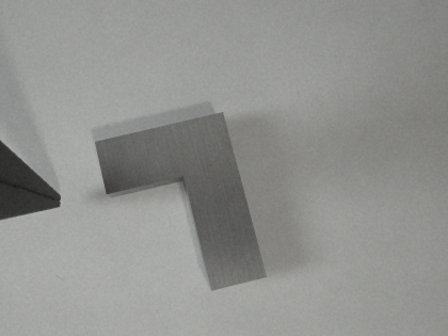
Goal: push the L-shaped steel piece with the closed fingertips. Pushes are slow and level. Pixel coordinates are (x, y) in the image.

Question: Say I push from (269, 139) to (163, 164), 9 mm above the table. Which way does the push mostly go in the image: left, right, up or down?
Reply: left

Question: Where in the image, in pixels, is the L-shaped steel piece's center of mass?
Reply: (191, 188)

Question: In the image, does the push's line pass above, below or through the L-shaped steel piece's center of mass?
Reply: Above it

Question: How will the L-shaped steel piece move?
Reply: It slides, and turns counterclockwise by about 35° (seen from above).
